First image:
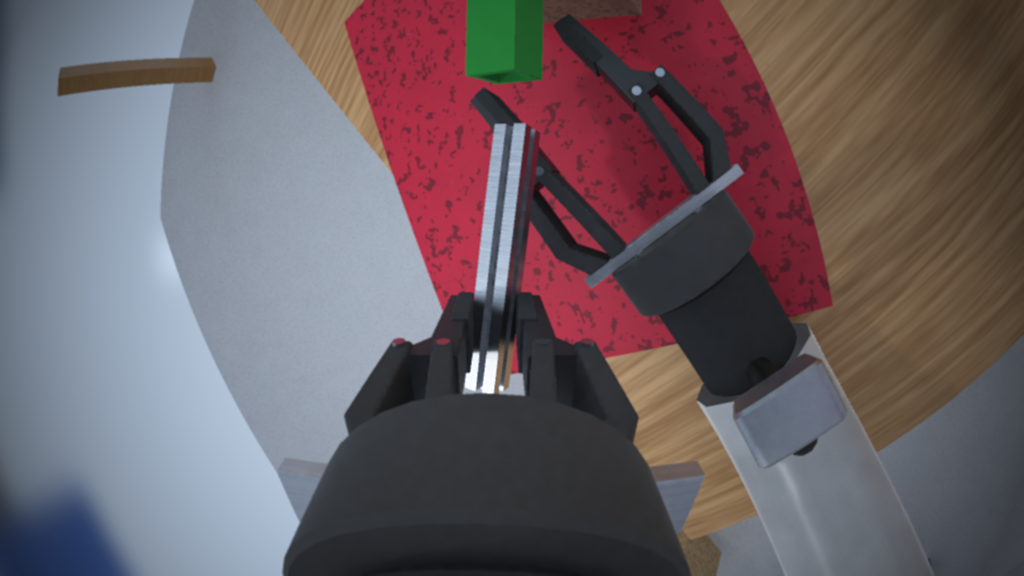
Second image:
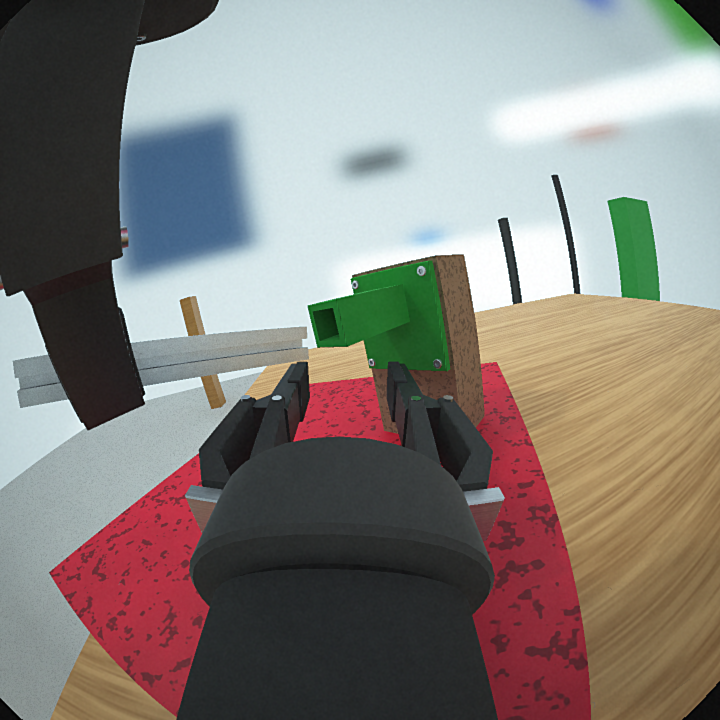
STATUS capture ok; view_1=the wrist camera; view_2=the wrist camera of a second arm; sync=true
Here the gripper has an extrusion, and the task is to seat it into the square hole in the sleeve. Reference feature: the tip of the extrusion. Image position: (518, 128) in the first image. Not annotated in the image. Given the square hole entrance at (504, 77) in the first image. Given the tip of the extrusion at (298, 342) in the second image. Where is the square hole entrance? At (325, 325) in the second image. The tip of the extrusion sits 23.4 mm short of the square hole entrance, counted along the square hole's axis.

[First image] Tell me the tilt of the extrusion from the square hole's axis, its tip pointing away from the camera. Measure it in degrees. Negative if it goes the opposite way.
9

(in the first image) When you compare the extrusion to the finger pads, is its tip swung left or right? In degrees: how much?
right, 7°

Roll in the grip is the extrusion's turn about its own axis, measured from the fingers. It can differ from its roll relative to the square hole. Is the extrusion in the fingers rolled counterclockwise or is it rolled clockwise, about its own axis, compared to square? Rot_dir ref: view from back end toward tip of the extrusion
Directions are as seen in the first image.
counterclockwise

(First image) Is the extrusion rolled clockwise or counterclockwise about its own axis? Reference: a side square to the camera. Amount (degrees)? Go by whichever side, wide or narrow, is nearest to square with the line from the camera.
counterclockwise, 29°

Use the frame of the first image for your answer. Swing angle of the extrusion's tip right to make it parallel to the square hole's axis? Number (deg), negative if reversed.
-6

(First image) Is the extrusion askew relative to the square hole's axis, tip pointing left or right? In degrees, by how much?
right, 6°
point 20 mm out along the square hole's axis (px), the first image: (504, 120)
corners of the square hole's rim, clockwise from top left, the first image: (477, 76), (511, 72), (530, 79), (499, 82)
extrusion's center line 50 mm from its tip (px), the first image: (504, 239)
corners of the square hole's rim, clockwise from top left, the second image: (312, 311), (332, 307), (340, 339), (319, 341)
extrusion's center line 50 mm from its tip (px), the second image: (194, 355)
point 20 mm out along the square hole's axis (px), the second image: (296, 334)
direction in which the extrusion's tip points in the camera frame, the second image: [0.70, -0.13, 0.70]
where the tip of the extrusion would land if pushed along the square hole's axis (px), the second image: (333, 330)
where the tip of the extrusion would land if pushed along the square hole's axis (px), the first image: (518, 77)

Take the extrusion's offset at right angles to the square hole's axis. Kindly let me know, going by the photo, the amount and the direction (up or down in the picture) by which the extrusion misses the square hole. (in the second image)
Down, 3.9 mm
